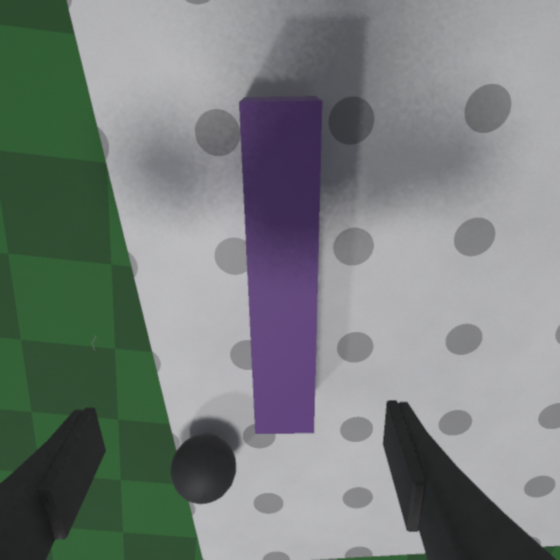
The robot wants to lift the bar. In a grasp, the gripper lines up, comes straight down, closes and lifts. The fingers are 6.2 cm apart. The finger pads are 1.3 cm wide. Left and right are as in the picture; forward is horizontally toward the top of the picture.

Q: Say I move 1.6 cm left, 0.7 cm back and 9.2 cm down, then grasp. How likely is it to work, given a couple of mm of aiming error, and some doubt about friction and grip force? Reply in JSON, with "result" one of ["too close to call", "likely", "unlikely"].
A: {"result": "unlikely"}

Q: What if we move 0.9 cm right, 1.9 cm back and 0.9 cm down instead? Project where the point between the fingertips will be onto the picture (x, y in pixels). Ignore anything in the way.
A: (281, 458)

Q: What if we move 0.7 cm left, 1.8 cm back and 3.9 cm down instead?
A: (230, 379)

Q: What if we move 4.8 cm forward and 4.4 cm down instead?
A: (248, 165)
